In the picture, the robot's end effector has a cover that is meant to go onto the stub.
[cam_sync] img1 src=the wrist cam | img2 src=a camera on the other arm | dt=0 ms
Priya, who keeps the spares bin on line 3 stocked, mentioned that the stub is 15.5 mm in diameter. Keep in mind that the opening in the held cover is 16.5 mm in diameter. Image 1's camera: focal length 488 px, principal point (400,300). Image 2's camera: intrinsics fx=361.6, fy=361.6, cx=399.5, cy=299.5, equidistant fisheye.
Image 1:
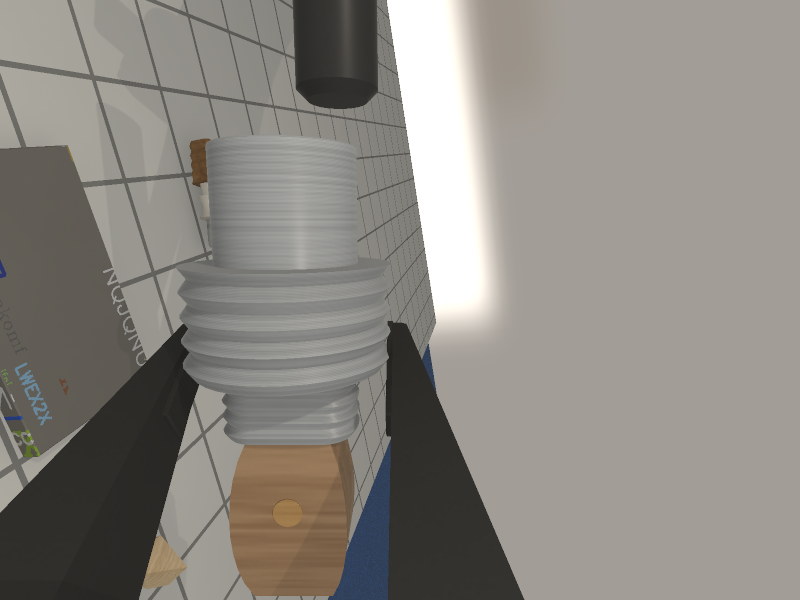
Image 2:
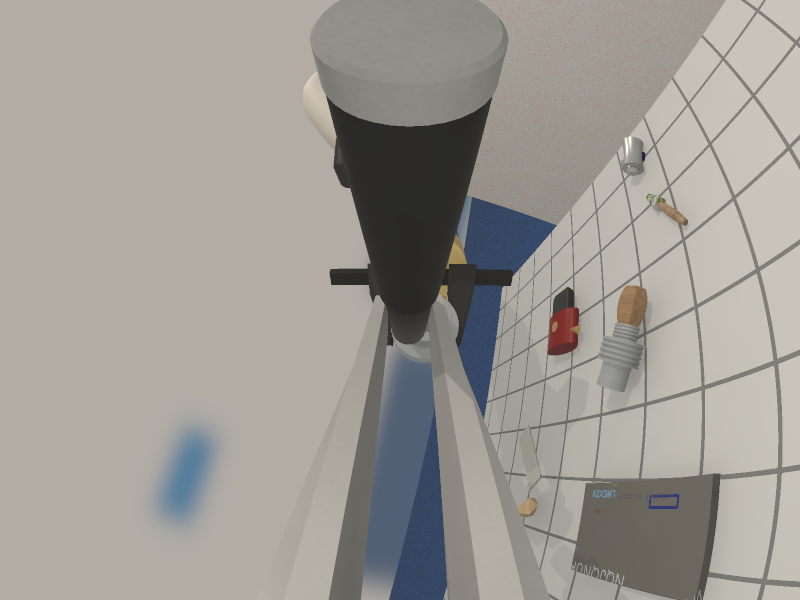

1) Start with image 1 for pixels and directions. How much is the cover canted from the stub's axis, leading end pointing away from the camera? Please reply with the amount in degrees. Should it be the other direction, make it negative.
-2
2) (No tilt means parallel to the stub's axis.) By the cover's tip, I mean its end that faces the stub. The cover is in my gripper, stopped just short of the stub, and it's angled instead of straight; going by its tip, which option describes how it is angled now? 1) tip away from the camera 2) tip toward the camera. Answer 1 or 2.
2
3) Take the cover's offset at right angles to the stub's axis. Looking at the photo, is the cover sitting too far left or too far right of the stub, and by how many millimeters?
Too far left, 10.0 mm
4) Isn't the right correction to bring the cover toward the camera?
No
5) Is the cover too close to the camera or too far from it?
Too close
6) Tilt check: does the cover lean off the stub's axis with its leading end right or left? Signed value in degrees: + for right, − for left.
0
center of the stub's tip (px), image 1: (337,101)
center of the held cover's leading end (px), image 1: (283,147)
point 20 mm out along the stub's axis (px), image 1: (340,207)
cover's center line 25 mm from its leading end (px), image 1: (288,288)
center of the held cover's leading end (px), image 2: (426,315)
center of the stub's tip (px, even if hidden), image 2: (408,328)
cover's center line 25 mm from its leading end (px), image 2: (424,326)
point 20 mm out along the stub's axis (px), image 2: (408,335)
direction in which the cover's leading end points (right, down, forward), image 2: [-0.03, -0.29, -0.96]
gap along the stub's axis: 9.9 mm
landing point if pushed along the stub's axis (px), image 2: (427,310)
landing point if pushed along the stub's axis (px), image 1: (281,88)
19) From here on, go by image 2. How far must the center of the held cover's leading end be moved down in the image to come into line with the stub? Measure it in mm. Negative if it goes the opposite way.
8.4
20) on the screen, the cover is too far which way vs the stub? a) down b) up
b
